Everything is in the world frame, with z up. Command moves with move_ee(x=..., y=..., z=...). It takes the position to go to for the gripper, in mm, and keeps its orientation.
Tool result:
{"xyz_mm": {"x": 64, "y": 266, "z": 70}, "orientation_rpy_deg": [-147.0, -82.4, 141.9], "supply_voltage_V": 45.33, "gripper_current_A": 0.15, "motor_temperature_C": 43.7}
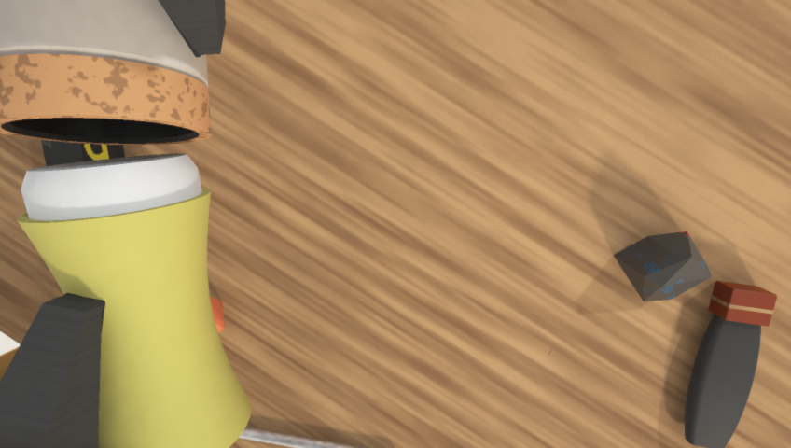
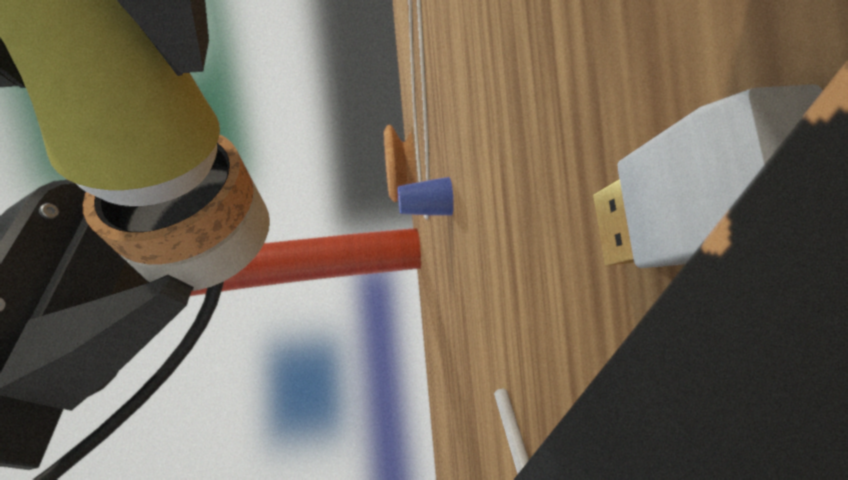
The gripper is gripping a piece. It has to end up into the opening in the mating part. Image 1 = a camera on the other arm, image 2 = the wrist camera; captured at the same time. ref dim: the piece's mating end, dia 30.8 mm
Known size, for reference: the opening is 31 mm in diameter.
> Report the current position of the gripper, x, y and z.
{"x": 64, "y": 266, "z": 70}
